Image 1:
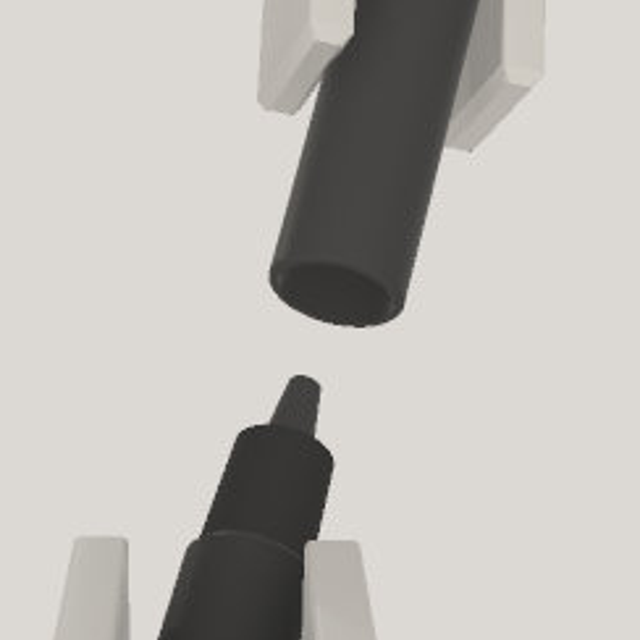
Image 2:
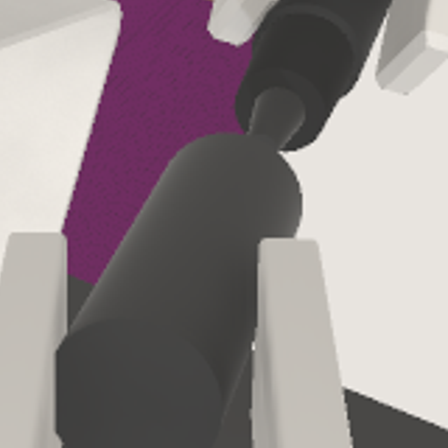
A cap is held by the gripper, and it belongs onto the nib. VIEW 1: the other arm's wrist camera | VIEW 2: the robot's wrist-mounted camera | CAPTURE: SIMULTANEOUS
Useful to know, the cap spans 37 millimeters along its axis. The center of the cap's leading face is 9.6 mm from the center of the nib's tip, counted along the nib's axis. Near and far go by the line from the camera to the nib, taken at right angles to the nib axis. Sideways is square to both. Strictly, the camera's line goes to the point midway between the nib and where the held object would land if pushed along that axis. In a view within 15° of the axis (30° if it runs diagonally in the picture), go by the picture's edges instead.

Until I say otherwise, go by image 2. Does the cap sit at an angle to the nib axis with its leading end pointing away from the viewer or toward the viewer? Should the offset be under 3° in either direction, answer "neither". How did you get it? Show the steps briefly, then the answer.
If it were straight, the cap would be seen about 33° from end-on
It's seen about 23° from end-on
Its tail end leans 33 - 23 = 10° toward the viewer, so its leading end points away from the viewer
=> away
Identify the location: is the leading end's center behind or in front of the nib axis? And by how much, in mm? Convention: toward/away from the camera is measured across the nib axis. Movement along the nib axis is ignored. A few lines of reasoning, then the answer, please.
Image 2: leading end at [231, 200], nib at [261, 148]
Image 1: leading end at [335, 294], nib at [304, 385]
Let g be the gap along the axis, d the offset away from image 2's camera, and s the offset to the right in image 2
s ≈ -0.3 mm
In image 2 it looks 4.9 mm out along the axis: 0.52 g + 0.85 d = 4.9
In image 1 it looks 8.1 mm out along the axis: 0.83 g - 0.56 d - 0.09 s = 8.1
Solving: g = 9.6 mm, d = -0.1 mm
=> in front, 0.1 mm
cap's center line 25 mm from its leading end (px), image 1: [399, 48]
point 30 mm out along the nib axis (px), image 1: [383, 119]
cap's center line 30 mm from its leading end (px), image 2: [154, 356]
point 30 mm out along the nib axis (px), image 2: [166, 340]
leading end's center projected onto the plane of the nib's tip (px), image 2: [258, 144]
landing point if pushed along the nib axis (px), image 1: [308, 384]
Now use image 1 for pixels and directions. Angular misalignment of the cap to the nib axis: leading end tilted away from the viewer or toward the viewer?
away
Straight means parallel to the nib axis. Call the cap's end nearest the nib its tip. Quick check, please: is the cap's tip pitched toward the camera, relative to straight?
No
